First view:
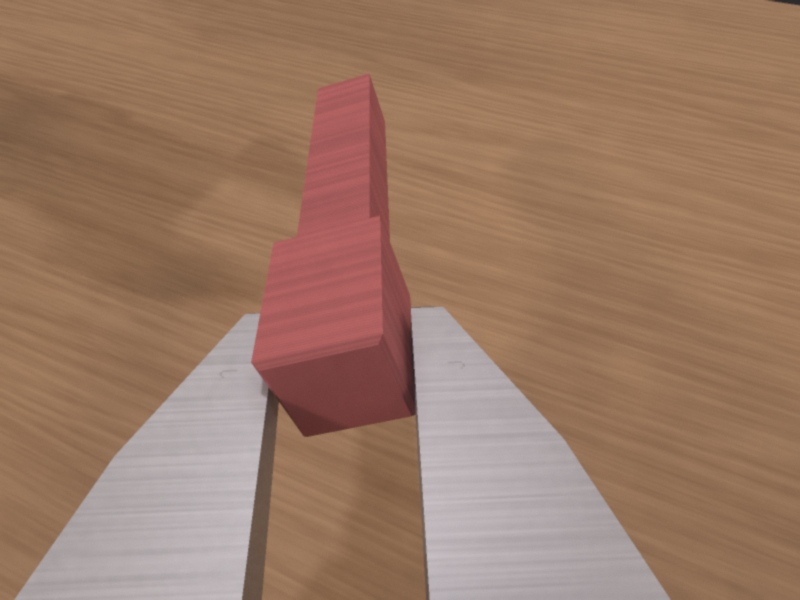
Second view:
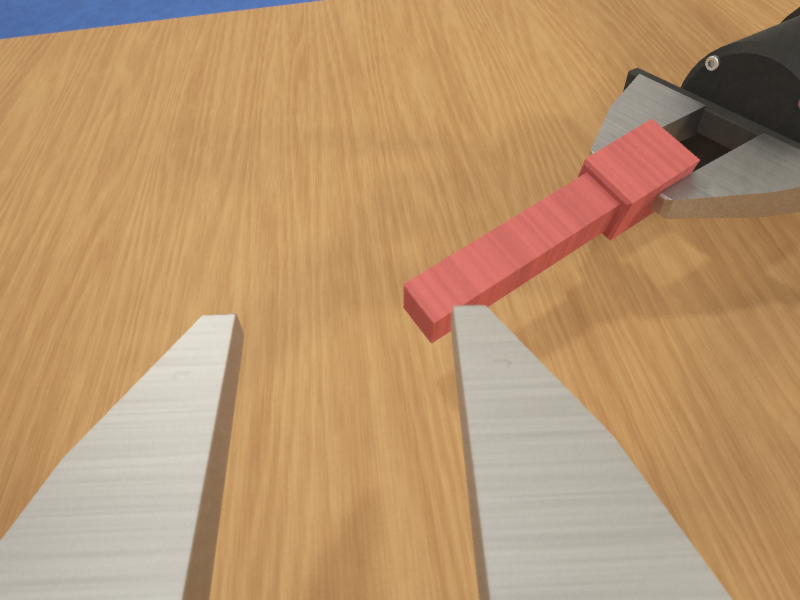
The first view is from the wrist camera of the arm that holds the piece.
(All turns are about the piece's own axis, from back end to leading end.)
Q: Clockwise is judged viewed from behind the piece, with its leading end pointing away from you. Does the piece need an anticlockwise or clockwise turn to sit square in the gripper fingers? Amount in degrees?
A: Clockwise, 15.0°
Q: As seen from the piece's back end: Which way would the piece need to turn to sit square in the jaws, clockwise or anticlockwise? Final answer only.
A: Clockwise
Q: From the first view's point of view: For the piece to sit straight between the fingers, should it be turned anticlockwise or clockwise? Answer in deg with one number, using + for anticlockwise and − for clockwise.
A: -15.0
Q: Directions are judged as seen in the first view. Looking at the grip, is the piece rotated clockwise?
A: No
